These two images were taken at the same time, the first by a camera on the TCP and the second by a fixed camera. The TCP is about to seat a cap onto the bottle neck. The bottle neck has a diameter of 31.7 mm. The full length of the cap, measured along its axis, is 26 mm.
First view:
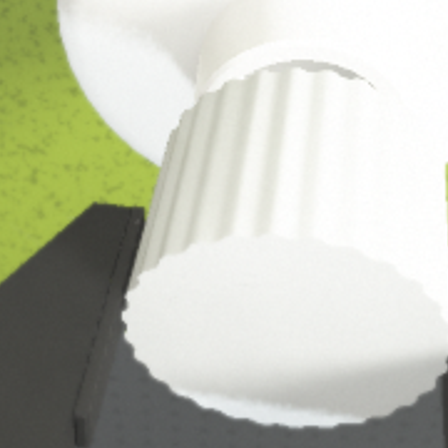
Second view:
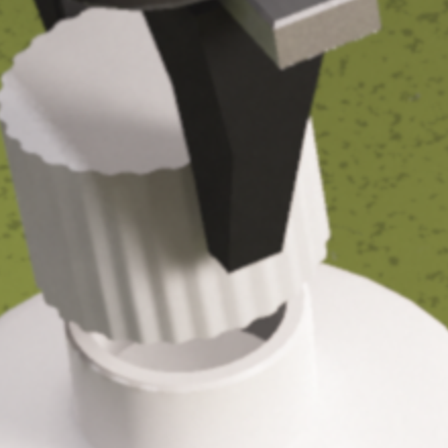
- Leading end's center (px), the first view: x=302, y=178
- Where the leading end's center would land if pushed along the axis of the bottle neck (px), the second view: x=187, y=304
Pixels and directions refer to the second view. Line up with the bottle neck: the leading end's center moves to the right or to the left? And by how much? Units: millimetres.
Left, 0.1 mm
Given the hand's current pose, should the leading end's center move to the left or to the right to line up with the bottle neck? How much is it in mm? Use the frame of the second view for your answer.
Left, 0.1 mm
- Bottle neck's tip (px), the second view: x=186, y=304
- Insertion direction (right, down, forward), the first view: [0.01, -0.68, 0.73]
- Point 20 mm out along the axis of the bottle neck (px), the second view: x=174, y=185
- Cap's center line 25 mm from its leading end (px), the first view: x=286, y=332
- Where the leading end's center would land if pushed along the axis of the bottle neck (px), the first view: x=302, y=134
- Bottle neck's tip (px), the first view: x=301, y=134
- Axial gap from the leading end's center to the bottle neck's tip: 9.3 mm
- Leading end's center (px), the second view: x=181, y=249
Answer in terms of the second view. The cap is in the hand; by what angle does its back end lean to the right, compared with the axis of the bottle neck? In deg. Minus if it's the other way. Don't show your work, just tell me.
-4
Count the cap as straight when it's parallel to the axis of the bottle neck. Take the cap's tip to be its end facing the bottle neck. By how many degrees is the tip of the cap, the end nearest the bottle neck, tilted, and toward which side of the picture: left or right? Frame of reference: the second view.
4° to the right
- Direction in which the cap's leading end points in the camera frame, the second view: [0.08, 0.76, 0.64]
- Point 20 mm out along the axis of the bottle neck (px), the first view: x=303, y=237
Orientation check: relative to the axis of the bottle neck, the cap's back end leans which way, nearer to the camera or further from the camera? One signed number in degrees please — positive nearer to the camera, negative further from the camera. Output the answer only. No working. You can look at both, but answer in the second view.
-3
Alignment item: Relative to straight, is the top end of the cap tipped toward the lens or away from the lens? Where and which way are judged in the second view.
The top end is tipped 3° away from the lens.
